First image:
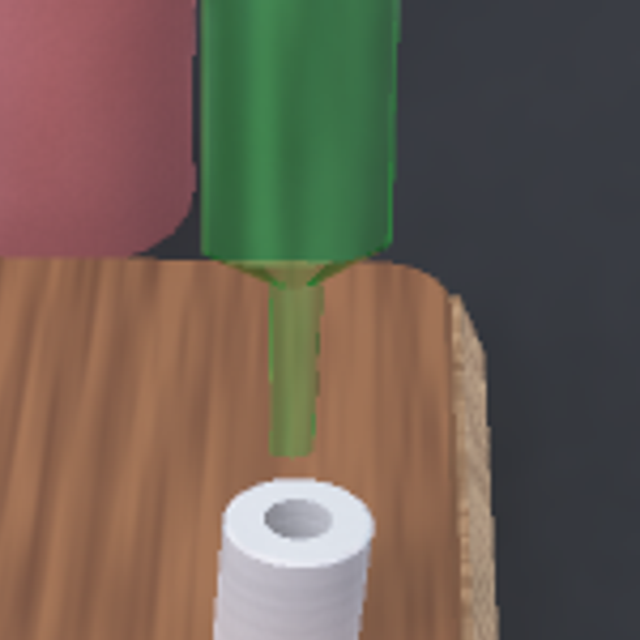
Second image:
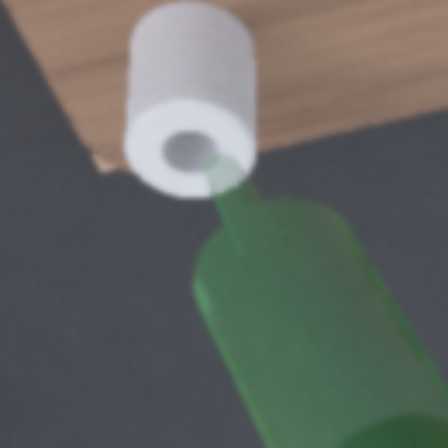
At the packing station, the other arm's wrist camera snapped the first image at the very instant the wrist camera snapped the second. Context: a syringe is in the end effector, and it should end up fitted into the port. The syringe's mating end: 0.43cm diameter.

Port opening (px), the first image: [298, 519]
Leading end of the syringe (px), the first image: [292, 451]
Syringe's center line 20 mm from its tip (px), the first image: [296, 214]
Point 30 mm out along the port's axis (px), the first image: [332, 208]
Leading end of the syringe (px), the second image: [221, 169]
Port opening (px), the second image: [190, 152]
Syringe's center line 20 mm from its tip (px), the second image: [285, 286]
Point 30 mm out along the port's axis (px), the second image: [185, 384]
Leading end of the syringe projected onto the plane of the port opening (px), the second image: [221, 137]
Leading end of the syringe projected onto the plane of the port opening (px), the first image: [287, 494]
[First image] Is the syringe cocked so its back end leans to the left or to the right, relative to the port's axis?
Left
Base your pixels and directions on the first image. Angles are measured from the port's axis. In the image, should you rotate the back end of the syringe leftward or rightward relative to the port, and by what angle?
Rightward, 5°
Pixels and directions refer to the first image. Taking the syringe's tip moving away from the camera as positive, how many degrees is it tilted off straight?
-18°
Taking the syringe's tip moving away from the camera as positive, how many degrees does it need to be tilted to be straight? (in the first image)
18°
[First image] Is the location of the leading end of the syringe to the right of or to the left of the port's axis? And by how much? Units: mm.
1.1 mm left
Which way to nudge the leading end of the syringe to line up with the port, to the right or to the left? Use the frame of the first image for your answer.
Right
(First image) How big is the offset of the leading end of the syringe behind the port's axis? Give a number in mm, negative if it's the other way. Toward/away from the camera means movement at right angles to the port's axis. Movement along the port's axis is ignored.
3.3
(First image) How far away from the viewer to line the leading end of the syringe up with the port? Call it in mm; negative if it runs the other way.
-3.3
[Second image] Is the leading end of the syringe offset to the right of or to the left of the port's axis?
Right
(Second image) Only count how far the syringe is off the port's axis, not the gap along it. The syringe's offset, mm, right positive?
2.8 mm
